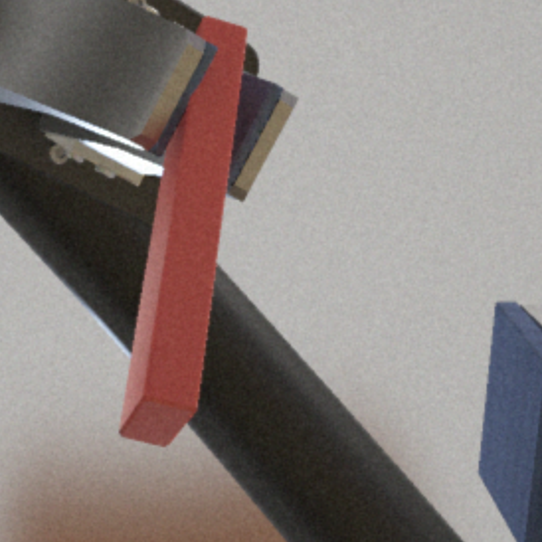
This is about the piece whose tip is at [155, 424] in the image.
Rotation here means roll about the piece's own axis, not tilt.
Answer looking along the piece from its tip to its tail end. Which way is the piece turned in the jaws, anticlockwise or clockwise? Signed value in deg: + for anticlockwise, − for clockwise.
23
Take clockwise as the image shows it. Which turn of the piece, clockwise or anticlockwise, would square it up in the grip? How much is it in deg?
clockwise, 23°
